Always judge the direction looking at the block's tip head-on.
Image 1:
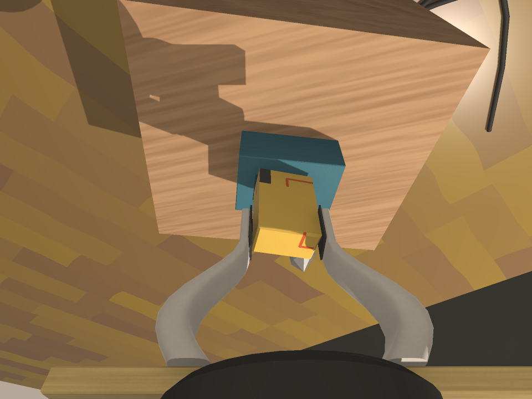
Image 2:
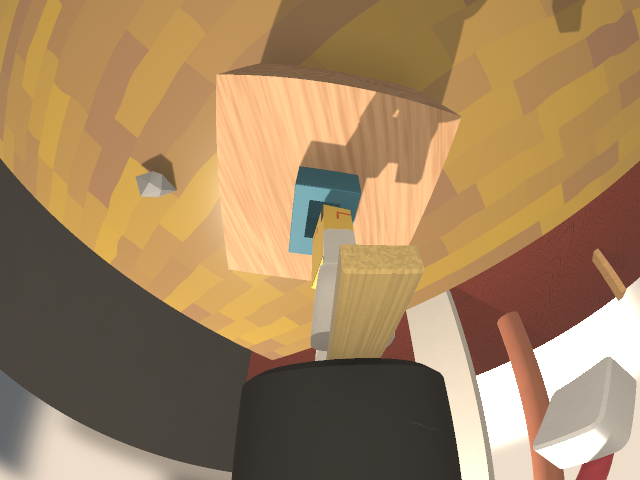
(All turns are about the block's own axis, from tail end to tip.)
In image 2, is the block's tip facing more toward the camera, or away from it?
away

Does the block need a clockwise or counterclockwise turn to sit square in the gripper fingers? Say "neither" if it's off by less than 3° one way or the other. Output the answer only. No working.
clockwise
